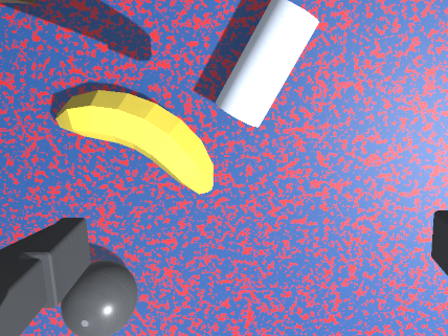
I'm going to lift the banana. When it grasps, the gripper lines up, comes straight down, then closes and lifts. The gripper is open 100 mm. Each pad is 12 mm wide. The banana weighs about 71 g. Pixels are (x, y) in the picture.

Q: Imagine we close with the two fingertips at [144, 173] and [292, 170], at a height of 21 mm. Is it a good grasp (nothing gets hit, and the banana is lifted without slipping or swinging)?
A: No
